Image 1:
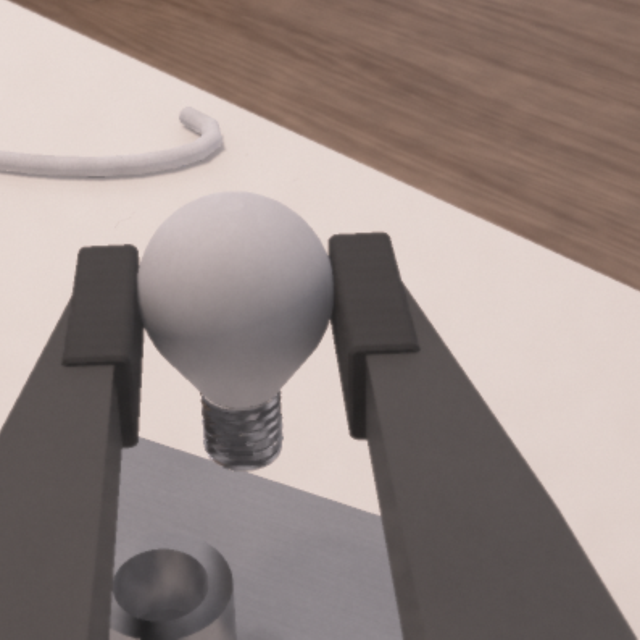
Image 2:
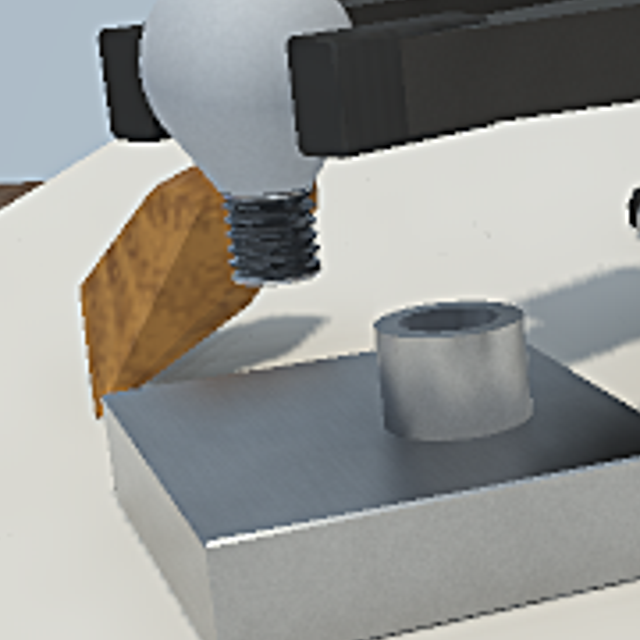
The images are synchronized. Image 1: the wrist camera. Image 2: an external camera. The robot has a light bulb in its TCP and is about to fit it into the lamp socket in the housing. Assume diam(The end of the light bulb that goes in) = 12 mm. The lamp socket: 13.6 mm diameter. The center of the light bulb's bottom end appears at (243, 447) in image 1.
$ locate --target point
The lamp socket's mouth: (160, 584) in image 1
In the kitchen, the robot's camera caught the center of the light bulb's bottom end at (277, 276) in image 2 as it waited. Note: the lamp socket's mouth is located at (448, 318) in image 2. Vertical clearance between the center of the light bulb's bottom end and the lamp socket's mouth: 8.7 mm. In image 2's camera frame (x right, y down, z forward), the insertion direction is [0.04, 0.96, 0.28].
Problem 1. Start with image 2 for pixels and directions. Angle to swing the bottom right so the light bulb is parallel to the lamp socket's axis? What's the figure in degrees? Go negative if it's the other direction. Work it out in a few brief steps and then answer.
Bottom at (277, 276)
30 mm back along its center line: (249, 46)
If it were straight, that would be at (249, 46)
The difference has a component of 0.0 px right
At about 8.1 px/mm, that's 0.0 / 8.1 = 0.0 mm
Its back end leans asin(0.0 / 30) = 0° that way
=> 0
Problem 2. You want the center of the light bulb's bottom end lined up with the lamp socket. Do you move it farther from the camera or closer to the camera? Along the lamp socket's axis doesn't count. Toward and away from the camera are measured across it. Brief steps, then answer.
Image 2: bottom at (277, 276), lamp socket at (448, 318)
Image 1: bottom at (243, 447), lamp socket at (160, 584)
Let g be the gap along the axis, d the offset away from image 2's camera, and s the offset to the right in image 2
s ≈ -21.9 mm
In image 2 it looks 7.5 mm out along the axis: 0.97 g + 0.24 d + 0.01 s = 7.5
In image 1 it looks 18.1 mm out along the axis: 0.71 g - 0.53 d - 0.47 s = 18.1
Solving: g = 8.7 mm, d = -3.1 mm
=> Farther
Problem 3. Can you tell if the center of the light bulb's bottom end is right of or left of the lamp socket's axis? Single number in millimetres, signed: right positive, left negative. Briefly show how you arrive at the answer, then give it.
Bottom at (277, 276), lamp socket at (448, 318)
Gap along the axis ≈ 8.7 mm
Pushed straight in, it lands at (284, 340)
Its miss has a component of 165.4 px left
Scale that way ≈ 7.57 px/mm
Offset = 165.4 / 7.57 = 21.8 mm
=> -21.8
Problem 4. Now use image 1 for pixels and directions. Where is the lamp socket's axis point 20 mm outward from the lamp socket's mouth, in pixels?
(149, 472)
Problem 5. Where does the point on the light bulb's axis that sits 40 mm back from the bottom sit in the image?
(230, 213)
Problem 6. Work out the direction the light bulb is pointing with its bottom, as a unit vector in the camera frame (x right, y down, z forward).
[0.09, 0.89, 0.45]
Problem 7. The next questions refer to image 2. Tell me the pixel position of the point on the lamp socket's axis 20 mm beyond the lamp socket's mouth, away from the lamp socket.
(435, 174)
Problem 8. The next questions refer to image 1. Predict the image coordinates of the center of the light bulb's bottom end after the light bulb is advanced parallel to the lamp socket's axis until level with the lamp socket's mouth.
(246, 492)
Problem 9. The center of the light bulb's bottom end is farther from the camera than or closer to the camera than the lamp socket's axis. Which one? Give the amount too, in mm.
Farther, 17.5 mm
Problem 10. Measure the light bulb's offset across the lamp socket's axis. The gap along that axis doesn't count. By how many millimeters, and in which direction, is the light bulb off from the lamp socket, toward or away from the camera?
17.5 mm away from the camera
